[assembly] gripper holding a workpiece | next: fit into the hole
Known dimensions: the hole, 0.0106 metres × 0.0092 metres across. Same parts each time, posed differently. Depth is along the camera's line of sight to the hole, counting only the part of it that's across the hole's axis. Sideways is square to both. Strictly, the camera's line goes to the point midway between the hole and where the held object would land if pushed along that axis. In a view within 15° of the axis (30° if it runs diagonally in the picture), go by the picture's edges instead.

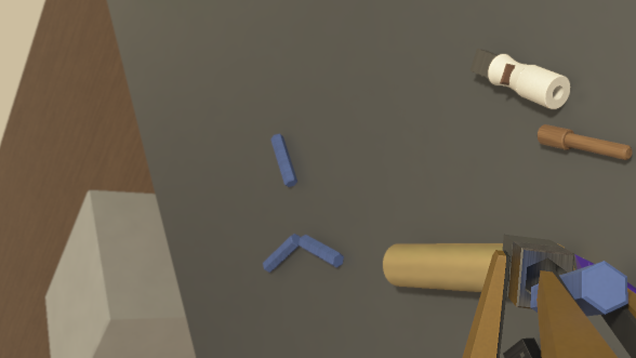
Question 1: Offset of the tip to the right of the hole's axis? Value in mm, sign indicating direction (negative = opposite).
-0.4
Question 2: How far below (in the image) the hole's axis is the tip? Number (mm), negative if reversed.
3.6
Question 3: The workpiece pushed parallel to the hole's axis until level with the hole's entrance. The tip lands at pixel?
(544, 296)

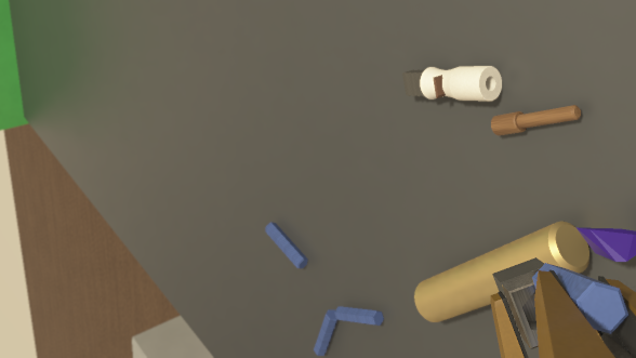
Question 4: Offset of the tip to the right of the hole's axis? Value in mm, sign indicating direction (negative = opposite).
1.4
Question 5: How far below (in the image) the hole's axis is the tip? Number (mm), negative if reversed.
-6.7
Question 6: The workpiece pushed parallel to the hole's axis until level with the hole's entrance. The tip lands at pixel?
(550, 281)

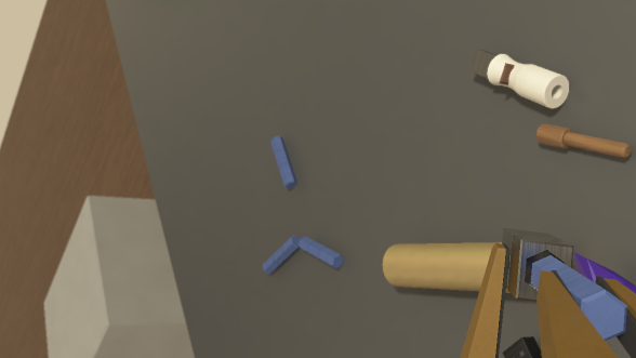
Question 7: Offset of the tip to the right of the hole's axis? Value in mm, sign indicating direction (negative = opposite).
0.0
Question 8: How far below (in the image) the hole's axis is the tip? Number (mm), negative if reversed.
0.0
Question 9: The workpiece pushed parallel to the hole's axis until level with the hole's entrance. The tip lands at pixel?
(545, 272)

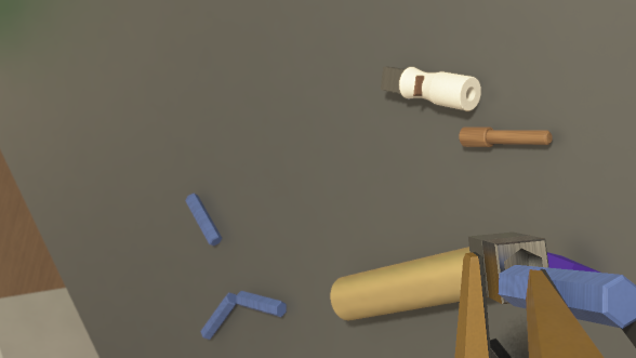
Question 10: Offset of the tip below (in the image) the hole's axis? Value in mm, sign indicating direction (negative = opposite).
3.9
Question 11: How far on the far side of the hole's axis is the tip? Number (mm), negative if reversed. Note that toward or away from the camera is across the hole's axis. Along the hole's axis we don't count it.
-2.4
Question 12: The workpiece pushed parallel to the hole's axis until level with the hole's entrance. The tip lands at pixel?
(509, 283)
